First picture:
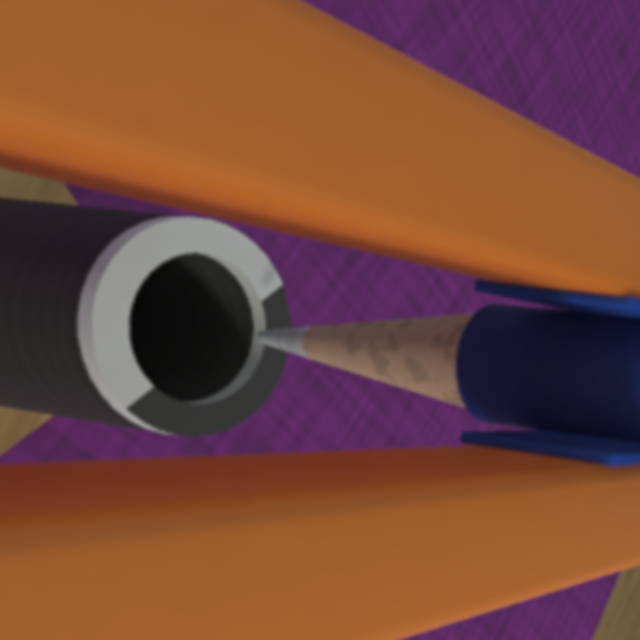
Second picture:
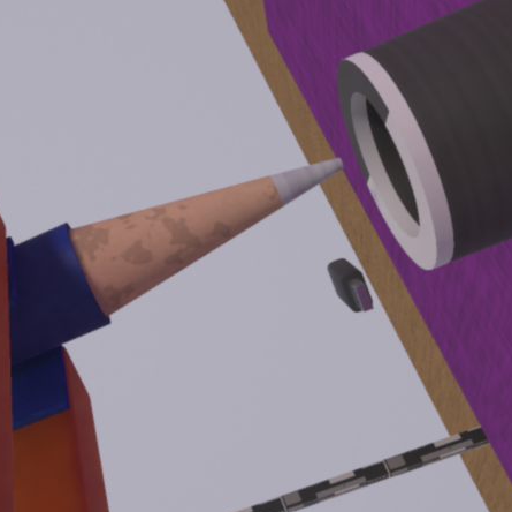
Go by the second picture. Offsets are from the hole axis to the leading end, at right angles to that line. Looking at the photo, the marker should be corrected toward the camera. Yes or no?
Yes

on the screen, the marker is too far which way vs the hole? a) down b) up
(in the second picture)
b
